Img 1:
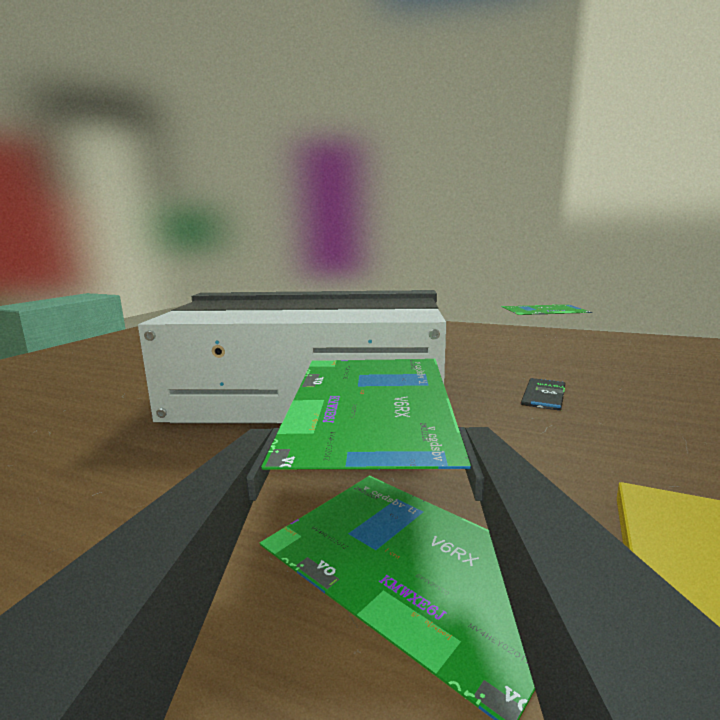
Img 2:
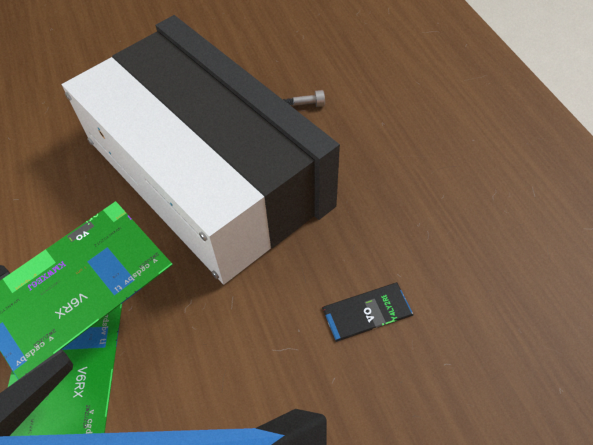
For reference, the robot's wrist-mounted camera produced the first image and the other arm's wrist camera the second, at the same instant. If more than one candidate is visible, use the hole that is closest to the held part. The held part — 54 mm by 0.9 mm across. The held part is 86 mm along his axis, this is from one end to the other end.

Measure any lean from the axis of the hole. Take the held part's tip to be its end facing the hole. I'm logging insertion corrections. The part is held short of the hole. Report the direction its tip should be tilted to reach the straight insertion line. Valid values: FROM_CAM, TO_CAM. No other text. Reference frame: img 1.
FROM_CAM

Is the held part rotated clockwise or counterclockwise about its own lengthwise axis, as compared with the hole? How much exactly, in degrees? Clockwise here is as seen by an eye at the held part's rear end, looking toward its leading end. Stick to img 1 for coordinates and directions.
Counterclockwise, 1°

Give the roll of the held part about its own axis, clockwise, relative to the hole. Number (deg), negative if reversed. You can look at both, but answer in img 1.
-1

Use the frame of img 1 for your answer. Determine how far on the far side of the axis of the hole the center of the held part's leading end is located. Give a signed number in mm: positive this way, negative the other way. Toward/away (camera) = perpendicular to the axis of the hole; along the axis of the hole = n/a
-1

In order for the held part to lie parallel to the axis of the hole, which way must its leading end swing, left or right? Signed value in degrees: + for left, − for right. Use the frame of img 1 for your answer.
0

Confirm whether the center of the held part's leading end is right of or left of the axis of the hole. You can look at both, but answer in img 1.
Right

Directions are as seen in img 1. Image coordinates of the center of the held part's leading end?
[373, 360]

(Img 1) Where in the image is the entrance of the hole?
[370, 350]

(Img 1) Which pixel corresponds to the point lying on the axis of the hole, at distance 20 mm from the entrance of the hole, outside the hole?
[368, 362]

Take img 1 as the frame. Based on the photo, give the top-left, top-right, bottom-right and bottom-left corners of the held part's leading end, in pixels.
[315, 360], [432, 358], [432, 360], [315, 362]

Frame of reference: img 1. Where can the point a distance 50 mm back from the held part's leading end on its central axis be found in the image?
[369, 408]

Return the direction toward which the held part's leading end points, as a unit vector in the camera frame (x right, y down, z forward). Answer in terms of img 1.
[0.05, -0.31, 0.95]

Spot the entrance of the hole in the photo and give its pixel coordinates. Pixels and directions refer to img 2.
[173, 208]

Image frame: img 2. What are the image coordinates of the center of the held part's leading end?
[143, 231]

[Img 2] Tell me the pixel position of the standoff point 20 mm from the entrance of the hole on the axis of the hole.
[142, 230]

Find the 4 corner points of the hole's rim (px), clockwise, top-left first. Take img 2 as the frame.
[144, 177], [203, 239], [204, 242], [145, 180]

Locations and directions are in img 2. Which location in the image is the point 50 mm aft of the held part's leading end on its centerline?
[59, 291]

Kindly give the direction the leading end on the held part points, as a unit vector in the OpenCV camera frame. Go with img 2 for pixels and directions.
[0.74, -0.59, 0.32]

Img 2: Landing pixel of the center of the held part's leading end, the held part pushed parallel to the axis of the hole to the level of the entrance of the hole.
[175, 209]

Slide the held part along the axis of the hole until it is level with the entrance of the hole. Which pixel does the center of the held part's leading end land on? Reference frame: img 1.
[374, 348]

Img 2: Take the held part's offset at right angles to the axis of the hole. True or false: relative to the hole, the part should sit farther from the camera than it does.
True

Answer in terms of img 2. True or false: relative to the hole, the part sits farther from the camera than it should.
False

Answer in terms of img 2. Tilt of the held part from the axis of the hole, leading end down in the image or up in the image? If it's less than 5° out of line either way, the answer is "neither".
neither

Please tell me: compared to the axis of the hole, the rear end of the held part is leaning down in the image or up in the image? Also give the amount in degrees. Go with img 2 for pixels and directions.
Down, 1°
